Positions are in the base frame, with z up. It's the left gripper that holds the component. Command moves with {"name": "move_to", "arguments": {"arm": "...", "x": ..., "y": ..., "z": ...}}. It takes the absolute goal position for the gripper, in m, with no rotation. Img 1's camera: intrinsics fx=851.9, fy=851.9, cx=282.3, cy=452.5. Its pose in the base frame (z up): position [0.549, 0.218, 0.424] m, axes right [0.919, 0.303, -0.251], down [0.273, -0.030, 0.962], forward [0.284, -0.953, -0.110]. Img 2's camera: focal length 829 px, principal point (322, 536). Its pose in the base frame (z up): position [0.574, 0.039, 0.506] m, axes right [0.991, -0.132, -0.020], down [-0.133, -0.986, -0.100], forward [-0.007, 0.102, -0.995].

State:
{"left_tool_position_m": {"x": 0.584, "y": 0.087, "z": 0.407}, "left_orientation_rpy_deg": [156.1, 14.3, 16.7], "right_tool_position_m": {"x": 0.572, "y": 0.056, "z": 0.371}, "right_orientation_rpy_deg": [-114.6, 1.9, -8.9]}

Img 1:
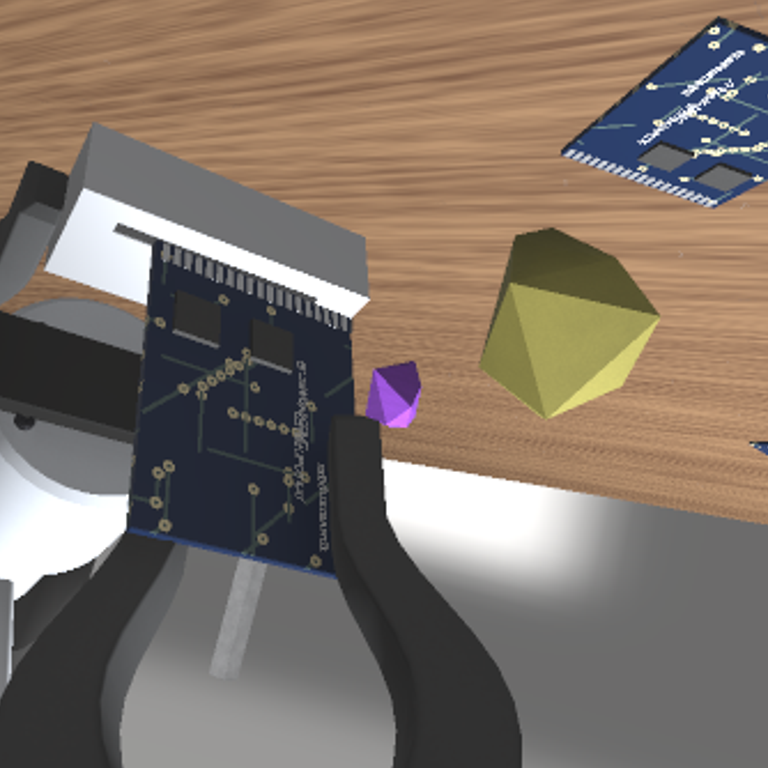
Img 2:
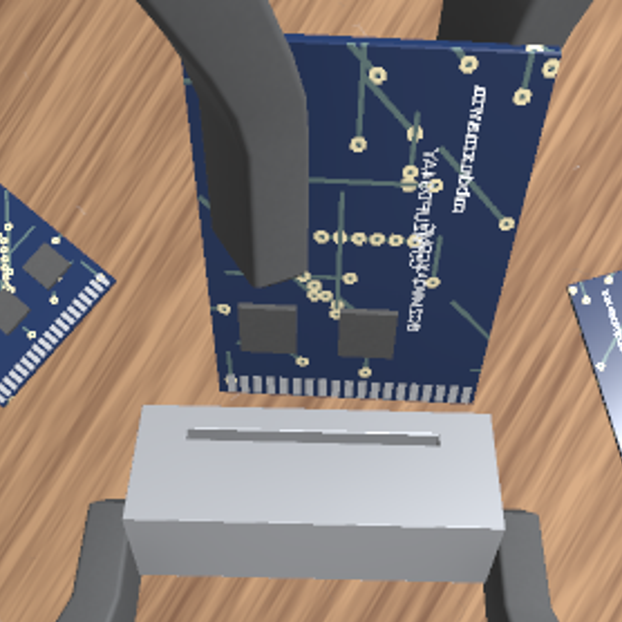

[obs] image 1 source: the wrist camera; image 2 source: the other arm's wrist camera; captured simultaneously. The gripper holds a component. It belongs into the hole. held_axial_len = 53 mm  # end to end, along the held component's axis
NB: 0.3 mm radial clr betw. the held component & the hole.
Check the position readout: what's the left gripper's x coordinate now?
0.584

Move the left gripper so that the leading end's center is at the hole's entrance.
{"name": "move_to", "arguments": {"arm": "left", "x": 0.578, "y": 0.082, "z": 0.405}}
